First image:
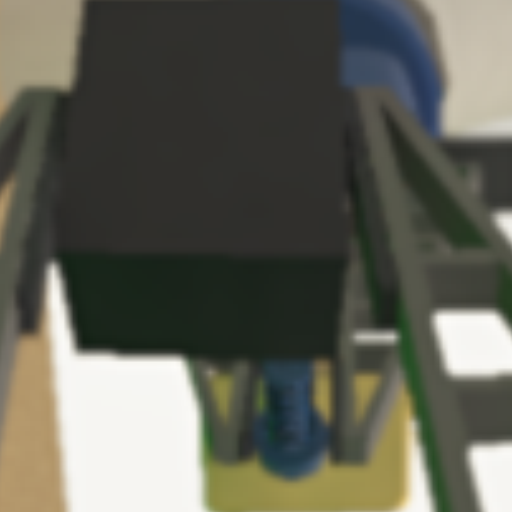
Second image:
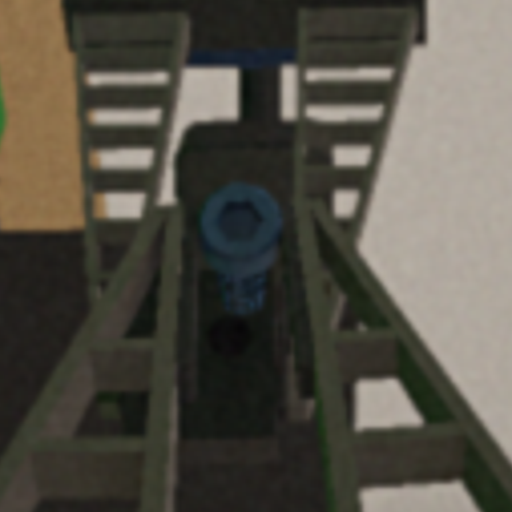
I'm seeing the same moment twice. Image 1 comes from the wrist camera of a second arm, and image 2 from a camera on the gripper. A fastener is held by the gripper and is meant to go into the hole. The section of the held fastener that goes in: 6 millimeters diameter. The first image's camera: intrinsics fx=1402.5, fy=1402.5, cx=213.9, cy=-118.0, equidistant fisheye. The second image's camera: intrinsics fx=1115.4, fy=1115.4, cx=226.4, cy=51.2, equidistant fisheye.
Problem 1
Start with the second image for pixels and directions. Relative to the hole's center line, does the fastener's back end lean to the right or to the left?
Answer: right
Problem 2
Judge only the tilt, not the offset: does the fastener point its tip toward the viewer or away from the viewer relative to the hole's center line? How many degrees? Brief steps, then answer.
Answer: Tip at [242, 294]
20 mm back along its center line: [240, 242]
If it were straight, that would be at [232, 233]
The difference has a component of 10.1 px toward the viewer
At about 7.94 px/mm, that's 10.1 / 7.94 = 1.3 mm
Its back end leans asin(1.3 / 20) = 4° that way, so its tip points away from the viewer
Final answer: 4° away
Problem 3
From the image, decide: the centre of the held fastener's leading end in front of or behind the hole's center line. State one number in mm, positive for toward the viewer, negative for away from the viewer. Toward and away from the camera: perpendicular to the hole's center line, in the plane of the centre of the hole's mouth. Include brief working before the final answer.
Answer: Tip at [242, 294], hole at [229, 336]
Gap along the axis ≈ 26.3 mm
Pushed straight in, it lands at [252, 353]
Its miss has a component of 21.5 px toward the viewer
Scale that way ≈ 6.13 px/mm
Offset = 21.5 / 6.13 = 3.5 mm
Final answer: 3.5
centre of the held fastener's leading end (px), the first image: [288, 359]
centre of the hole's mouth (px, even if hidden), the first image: [258, 254]
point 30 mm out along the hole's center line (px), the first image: [255, 398]
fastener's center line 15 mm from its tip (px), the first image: [290, 412]
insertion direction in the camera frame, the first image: [-0.01, -0.74, -0.68]
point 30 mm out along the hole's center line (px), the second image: [213, 263]
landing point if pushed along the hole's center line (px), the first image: [296, 228]
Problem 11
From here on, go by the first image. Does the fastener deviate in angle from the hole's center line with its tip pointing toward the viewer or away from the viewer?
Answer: toward
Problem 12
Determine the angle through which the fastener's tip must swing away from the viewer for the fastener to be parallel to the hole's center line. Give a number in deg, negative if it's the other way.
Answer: 3
